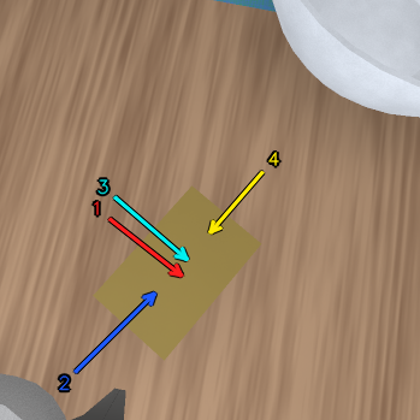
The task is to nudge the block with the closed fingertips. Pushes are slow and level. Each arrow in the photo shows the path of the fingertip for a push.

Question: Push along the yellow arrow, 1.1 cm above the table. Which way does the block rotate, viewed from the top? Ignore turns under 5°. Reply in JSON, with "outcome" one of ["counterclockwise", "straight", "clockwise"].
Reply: {"outcome": "straight"}
